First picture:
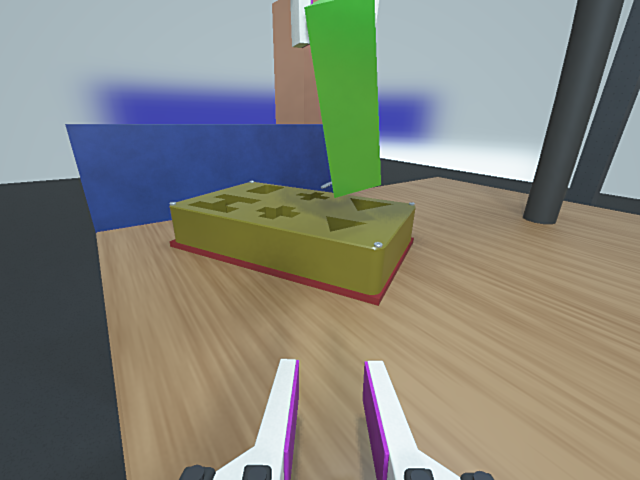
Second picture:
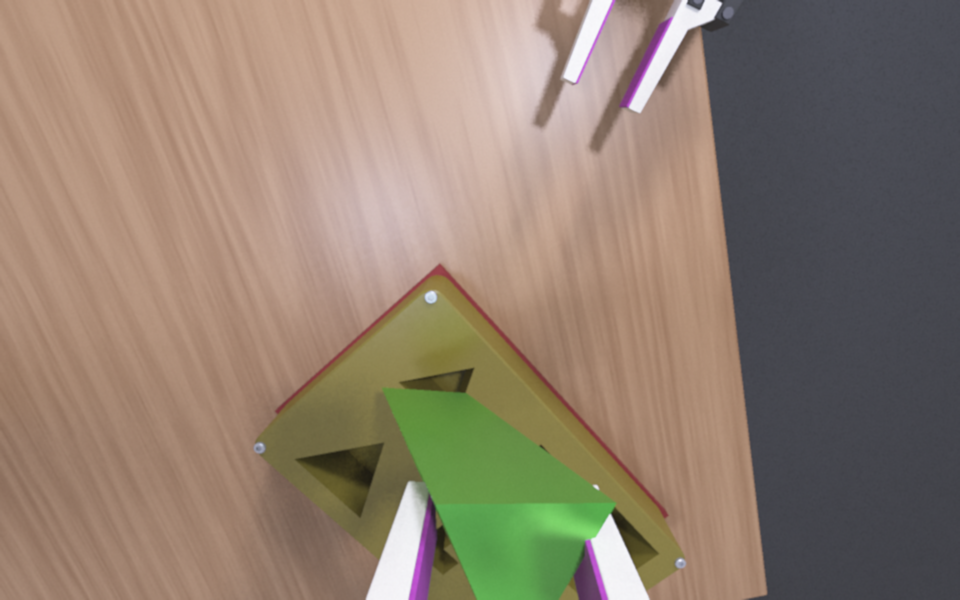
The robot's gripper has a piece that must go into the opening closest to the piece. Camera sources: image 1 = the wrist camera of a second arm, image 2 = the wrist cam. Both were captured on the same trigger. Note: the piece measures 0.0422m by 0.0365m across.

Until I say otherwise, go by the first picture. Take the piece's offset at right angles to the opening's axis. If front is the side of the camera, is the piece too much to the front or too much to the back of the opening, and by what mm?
Too much to the front, 4.1 mm.
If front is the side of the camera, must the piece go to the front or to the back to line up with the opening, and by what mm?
To the back, 4.1 mm.
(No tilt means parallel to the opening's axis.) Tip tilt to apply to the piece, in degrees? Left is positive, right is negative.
+9°
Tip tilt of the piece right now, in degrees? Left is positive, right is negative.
-9°
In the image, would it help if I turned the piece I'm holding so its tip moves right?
No
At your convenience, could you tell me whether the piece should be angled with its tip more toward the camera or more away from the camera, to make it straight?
Toward
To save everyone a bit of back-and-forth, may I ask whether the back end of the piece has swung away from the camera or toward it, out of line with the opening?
Toward
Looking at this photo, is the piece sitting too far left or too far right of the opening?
It's sitting too far right.
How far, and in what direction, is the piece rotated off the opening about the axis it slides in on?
21 degrees clockwise
